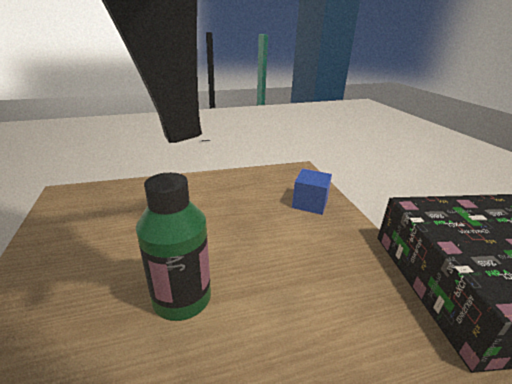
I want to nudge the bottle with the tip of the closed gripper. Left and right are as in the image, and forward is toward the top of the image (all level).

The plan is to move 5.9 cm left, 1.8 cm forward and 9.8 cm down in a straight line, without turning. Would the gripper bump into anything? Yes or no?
Yes
